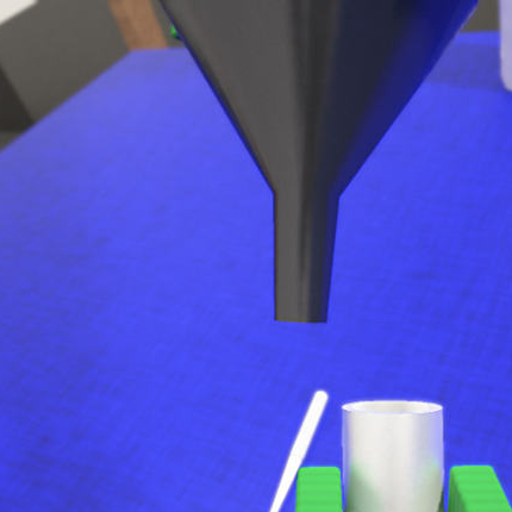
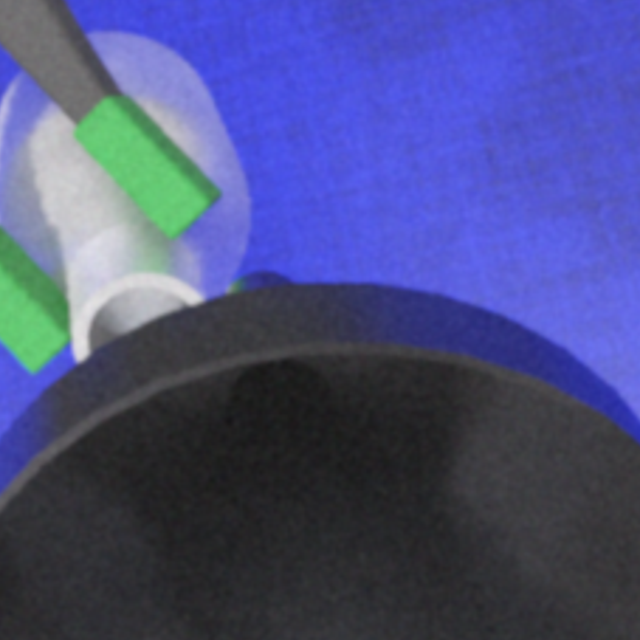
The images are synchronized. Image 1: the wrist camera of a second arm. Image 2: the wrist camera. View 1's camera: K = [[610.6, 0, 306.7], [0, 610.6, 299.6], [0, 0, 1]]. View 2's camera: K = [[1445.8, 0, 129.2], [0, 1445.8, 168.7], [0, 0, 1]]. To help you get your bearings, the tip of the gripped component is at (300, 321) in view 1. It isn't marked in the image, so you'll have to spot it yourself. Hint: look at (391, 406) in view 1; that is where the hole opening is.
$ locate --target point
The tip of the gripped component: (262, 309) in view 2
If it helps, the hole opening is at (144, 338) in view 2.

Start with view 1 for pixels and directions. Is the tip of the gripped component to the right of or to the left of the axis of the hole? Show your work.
Tip at (300, 321), hole at (391, 406)
Gap along the axis ≈ 16.2 mm
Pushed straight in, it lands at (301, 406)
Its miss has a component of 90.1 px to the left
Scale that way ≈ 5.31 px/mm
Offset = 90.1 / 5.31 = 17.0 mm
=> left
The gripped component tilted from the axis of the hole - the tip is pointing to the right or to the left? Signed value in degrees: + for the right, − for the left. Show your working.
Tip at (300, 321)
50 mm back along its center line: (312, 57)
If it were straight, that would be at (297, 63)
The difference has a component of 16.7 px to the right
At about 5.21 px/mm, that's 16.7 / 5.21 = 3.2 mm
Its tail end leans asin(3.2 / 50) = 4° that way, so its tip points to the left
=> -4
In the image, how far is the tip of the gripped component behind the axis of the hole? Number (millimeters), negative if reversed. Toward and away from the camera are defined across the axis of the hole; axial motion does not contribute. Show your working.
View 1: tip at (300, 321), hole at (391, 406)
View 2: tip at (262, 309), hole at (144, 338)
Let g be the gap along the axis, d the offset away from view 1's camera, and s the offset to the right in view 1
s ≈ -17.0 mm
In view 1 it looks 16.0 mm out along the axis: 0.99 g + 0.13 d + 0.01 s = 16.0
In view 2 it looks -0.8 mm out along the axis: 0.44 g + 0.75 d + 0.5 s = -0.8
Solving: g = 16.2 mm, d = 0.7 mm
=> 0.7
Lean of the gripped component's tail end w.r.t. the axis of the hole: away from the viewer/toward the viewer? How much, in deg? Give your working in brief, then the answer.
If it were straight, the gripped component would be seen about 90° from end-on
It's seen about 87° from end-on
Its tail end leans 90 - 87 = 3° toward the viewer, so its tip points away from the viewer
=> 3 degrees toward
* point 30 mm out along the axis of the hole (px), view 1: (388, 247)
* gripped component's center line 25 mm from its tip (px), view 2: (280, 412)
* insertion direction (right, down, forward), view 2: [-0.07, -0.33, 0.94]
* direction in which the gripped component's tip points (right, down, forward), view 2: [0.01, -0.33, 0.94]
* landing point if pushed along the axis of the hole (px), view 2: (242, 257)
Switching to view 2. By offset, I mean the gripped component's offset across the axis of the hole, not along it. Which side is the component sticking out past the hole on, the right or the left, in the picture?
right
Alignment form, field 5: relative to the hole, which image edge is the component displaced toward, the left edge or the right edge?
Right edge
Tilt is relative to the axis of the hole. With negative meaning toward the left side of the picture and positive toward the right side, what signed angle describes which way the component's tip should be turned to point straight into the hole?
-5°
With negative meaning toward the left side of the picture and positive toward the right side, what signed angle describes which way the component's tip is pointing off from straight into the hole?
+5°
